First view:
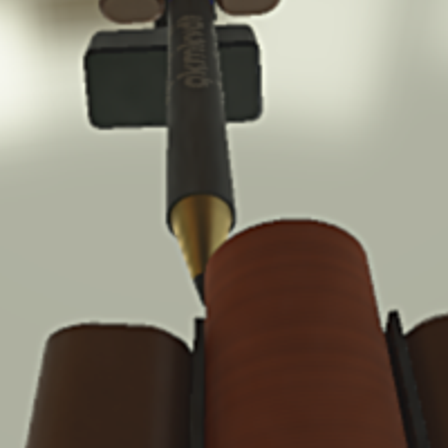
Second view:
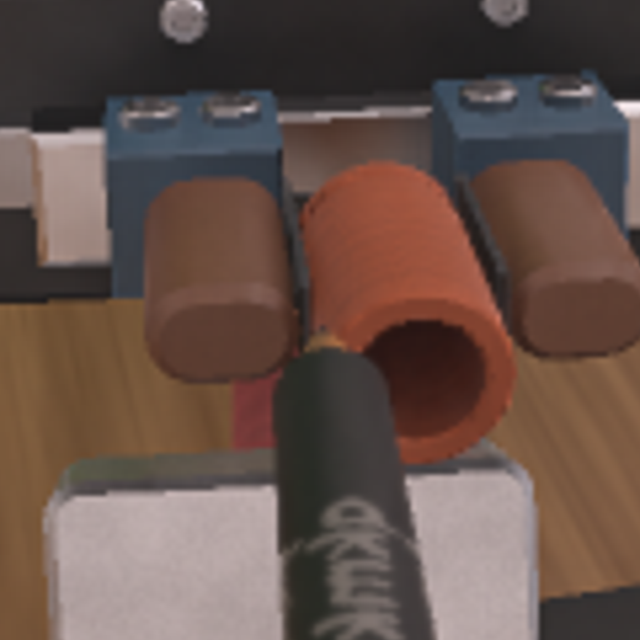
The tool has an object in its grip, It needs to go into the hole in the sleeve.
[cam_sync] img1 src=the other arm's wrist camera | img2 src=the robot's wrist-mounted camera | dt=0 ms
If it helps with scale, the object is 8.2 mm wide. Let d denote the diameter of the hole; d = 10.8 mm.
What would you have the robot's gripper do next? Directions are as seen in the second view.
Swing the object's rear end 6° away from the camera, pivoting on its leading end. Shift the object 6.5 mm right and 6.9 mm away from the camera. Then push it straight in.
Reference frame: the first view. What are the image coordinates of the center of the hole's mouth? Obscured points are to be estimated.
(287, 272)
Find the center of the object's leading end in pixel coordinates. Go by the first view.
(205, 303)
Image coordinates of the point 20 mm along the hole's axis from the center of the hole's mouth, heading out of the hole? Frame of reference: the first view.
(273, 145)
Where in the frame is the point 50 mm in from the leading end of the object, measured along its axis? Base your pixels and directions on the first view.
(193, 75)
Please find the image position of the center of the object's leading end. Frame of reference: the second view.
(321, 330)
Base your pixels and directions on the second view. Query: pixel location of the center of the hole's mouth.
(420, 382)
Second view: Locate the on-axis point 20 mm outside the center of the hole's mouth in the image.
(458, 512)
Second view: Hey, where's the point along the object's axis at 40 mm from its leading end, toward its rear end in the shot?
(350, 571)
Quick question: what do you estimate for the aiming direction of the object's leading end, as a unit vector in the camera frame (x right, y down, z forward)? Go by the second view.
[0.00, -0.18, 0.98]
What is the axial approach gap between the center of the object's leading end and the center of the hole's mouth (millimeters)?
0.6 mm
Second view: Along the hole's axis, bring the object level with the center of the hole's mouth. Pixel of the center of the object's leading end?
(321, 327)
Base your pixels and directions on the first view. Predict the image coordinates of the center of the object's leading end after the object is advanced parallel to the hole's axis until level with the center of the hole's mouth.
(205, 308)
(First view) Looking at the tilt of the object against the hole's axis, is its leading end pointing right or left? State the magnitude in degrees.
Right, 3°
